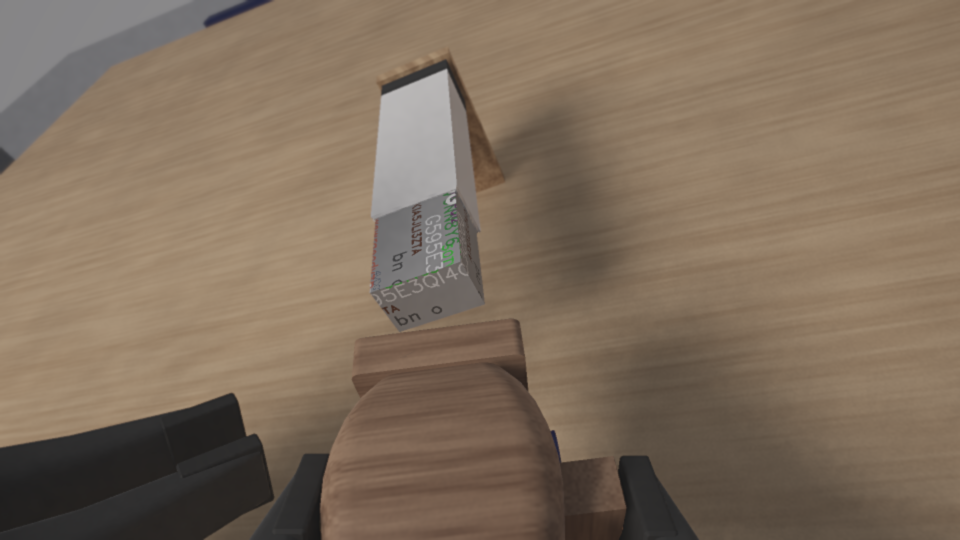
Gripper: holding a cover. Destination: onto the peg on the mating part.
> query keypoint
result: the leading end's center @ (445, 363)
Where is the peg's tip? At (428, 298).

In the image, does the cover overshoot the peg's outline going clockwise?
Yes.
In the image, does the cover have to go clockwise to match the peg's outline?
No.
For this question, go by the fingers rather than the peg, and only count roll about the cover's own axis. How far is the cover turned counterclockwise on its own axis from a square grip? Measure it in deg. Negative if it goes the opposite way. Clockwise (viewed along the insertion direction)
7
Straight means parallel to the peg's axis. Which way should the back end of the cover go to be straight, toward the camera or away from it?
Toward the camera, by 4°.
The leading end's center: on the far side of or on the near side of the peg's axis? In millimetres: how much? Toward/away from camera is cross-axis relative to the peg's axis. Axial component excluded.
near side, 8 mm
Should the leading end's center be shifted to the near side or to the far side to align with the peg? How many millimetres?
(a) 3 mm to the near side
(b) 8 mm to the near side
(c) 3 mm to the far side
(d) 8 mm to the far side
d
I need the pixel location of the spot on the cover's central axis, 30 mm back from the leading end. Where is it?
(451, 503)
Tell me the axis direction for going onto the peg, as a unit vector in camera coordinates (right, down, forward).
[-0.08, -0.68, 0.73]
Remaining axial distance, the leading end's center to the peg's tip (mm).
27 mm
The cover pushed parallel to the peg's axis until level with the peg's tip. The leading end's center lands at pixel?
(441, 275)
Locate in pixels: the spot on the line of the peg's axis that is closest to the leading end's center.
(430, 386)
